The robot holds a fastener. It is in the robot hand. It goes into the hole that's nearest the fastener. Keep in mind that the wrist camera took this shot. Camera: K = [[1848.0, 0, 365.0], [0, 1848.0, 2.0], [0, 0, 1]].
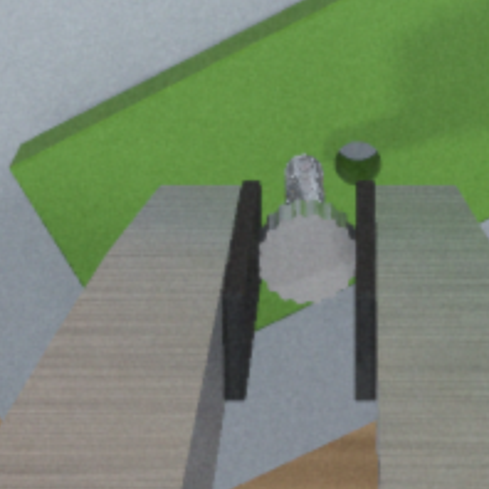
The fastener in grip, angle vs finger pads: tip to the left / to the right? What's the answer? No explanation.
left
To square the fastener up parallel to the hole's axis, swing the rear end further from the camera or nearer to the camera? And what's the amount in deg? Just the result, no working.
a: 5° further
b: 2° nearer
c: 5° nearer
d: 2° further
c
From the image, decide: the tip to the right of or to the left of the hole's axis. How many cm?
left, 0.55 cm
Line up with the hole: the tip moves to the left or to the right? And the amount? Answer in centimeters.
right, 0.55 cm
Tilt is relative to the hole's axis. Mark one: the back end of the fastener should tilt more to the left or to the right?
left
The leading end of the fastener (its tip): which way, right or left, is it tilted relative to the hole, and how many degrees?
Left, 3°
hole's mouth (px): (357, 163)
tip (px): (303, 170)
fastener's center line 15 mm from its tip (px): (307, 242)
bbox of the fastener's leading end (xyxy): [284, 153, 323, 187]
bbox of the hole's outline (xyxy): [334, 141, 381, 185]
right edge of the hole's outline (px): (381, 164)
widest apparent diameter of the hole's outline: 47 px
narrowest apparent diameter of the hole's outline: 44 px
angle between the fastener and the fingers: 7°
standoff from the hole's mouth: 0.27 cm
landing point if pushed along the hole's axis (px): (304, 161)
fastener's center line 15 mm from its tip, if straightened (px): (298, 228)
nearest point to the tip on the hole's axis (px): (357, 173)
